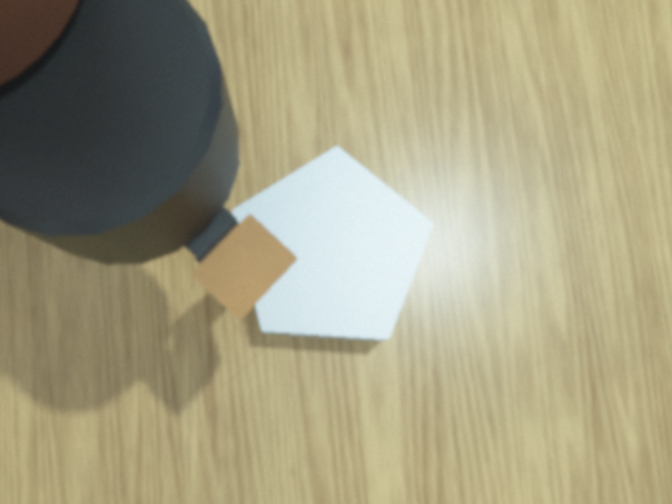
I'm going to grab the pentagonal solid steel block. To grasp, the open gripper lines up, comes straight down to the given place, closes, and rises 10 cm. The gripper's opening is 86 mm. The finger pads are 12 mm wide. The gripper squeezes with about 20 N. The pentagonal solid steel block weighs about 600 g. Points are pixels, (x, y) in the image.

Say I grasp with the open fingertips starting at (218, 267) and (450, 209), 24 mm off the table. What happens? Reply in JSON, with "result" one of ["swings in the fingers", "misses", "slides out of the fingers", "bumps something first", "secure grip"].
{"result": "misses"}
